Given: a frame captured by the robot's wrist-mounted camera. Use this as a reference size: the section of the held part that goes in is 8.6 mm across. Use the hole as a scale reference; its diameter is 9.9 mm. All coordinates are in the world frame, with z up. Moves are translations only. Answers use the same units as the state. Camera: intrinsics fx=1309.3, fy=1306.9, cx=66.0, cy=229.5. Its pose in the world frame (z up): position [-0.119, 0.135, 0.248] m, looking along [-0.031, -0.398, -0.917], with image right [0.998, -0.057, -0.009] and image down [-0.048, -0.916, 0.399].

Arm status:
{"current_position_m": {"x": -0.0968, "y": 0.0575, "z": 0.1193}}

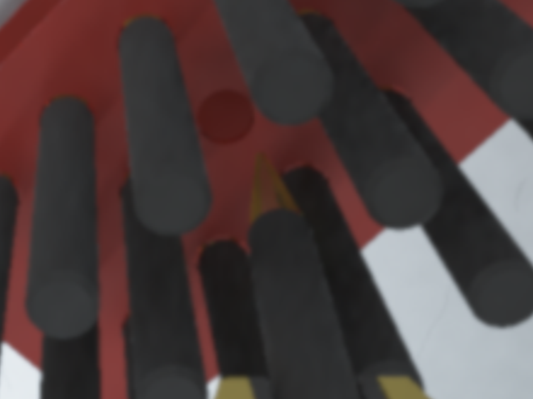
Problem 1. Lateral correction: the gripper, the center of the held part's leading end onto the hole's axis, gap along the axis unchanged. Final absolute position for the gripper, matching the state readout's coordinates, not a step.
{"x": -0.1018, "y": 0.0620, "z": 0.1193}
